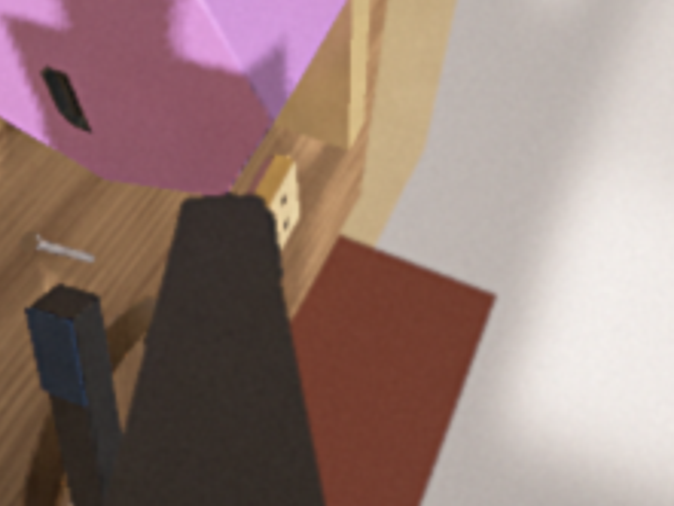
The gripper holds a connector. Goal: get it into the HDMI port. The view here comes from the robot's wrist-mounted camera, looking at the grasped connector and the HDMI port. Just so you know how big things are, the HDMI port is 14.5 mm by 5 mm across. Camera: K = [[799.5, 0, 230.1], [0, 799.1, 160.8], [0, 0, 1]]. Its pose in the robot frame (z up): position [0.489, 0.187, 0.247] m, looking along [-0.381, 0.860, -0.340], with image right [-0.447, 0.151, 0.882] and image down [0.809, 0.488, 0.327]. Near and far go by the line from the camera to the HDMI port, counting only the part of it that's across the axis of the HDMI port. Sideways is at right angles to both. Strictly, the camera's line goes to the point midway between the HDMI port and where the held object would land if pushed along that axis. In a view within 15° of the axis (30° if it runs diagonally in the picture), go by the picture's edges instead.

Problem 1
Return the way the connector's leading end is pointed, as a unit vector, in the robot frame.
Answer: [-1.00, 0.09, -0.01]

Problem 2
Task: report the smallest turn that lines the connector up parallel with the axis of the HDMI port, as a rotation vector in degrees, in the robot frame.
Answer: [0, 1, 0]

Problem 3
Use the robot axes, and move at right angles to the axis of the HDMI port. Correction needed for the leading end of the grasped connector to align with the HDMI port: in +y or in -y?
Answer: +y

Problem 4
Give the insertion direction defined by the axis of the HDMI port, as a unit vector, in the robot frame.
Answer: [-1.00, 0.09, 0.00]

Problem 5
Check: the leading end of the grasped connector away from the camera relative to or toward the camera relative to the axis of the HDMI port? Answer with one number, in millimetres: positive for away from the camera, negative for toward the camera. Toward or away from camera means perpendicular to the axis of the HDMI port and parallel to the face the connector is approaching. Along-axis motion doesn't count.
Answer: -22.5

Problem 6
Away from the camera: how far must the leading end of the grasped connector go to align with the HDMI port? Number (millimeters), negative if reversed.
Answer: 22.5

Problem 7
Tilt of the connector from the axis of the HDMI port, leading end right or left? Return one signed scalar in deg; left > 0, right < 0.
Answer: 1

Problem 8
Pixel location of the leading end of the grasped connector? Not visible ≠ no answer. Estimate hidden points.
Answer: [283, 182]

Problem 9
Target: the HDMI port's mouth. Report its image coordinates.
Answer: [65, 99]

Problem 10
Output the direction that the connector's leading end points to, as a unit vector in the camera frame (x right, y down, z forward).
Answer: [0.45, -0.76, 0.46]

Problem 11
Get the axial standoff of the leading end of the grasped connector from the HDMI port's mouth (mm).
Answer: 2.7 mm

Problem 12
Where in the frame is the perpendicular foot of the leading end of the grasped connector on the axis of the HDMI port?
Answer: [56, 111]

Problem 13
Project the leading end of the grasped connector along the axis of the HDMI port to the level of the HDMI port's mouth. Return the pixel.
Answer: [291, 168]
